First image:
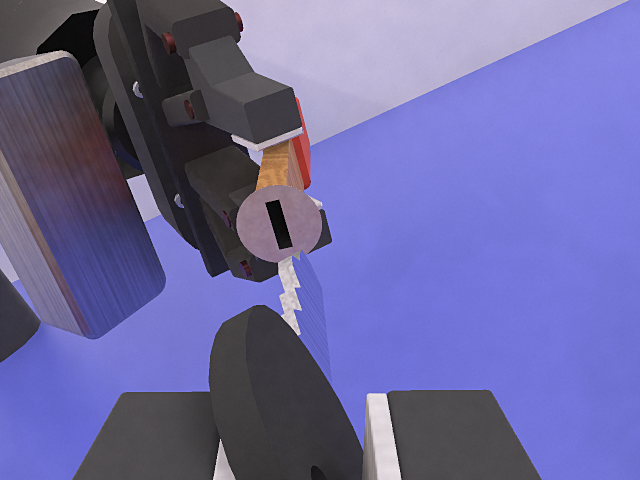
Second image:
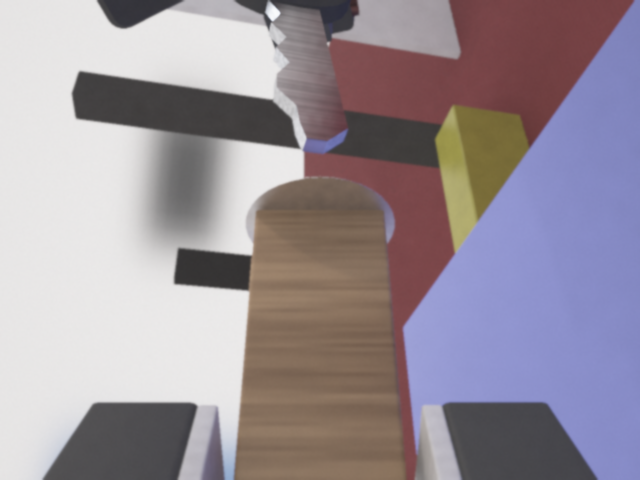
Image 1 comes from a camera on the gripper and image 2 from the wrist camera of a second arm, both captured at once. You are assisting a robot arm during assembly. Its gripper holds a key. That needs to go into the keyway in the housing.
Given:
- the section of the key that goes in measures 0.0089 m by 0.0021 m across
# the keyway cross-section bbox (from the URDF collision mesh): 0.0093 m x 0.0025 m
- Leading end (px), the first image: (300, 259)
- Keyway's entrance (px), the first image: (279, 225)
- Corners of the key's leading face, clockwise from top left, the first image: (289, 255), (301, 249), (310, 263), (298, 270)
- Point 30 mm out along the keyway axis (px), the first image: (269, 322)
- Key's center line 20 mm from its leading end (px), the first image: (301, 319)
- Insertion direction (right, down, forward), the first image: [-0.02, -0.44, 0.90]
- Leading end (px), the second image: (314, 146)
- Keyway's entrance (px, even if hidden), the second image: (319, 228)
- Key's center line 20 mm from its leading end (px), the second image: (297, 53)
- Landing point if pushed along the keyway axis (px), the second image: (314, 251)
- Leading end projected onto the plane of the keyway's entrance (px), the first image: (301, 216)
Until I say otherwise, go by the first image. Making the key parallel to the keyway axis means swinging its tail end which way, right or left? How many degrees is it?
1° left
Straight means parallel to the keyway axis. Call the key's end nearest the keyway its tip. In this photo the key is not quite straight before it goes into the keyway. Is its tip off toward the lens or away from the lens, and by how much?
Away from the lens, 8°
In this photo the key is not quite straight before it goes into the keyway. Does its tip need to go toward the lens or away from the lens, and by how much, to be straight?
Toward the lens, 8°
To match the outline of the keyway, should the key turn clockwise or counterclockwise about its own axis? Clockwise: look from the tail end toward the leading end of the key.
Clockwise
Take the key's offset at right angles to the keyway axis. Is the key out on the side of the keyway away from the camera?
No
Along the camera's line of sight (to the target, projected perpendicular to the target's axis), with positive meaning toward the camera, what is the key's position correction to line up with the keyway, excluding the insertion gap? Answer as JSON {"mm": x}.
{"mm": -2}
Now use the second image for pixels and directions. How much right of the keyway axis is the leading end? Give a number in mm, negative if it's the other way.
-1
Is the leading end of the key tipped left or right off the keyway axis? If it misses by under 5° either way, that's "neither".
Right
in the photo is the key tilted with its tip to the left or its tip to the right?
right
